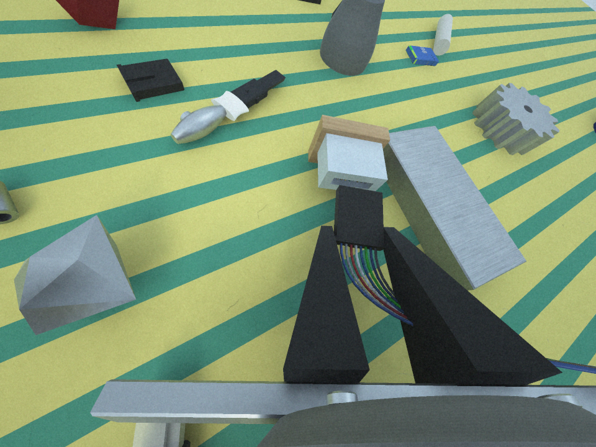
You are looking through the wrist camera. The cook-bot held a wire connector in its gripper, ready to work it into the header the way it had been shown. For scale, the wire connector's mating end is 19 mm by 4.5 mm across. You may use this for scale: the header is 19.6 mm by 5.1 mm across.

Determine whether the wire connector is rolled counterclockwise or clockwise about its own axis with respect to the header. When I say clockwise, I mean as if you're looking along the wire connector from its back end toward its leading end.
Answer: Counterclockwise

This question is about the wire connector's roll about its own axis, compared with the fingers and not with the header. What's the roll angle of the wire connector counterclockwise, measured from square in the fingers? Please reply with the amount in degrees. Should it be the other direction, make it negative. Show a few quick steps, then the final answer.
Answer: Across its leading end, its midline runs from [337, 187] to [379, 194]
Square in the fingers, that would run from [337, 188] to [381, 193]
So it's rolled about 7° clockwise
So: -7

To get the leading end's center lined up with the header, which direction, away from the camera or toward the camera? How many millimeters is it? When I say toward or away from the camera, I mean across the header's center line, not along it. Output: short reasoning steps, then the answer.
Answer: Leading end at [359, 190], header at [351, 183]
Gap along the axis ≈ 7.2 mm
Pushed straight in, it lands at [357, 176]
Its miss has a component of 6.1 px toward the camera
Scale that way ≈ 1.19 px/mm
Offset = 6.1 / 1.19 = 5.1 mm
So: Away, 5.1 mm

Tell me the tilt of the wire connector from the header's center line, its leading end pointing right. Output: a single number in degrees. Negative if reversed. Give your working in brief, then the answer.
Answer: Leading end at [359, 190]
20 mm back along its center line: [358, 234]
If it were straight, that would be at [363, 234]
The difference has a component of 5.0 px left
At about 2.61 px/mm, that's 5.0 / 2.61 = 1.9 mm
Its back end leans asin(1.9 / 20) = 5° that way, so its leading end points right
So: 5
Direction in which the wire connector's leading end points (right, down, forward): [0.11, -0.93, 0.36]
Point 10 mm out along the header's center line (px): [353, 202]
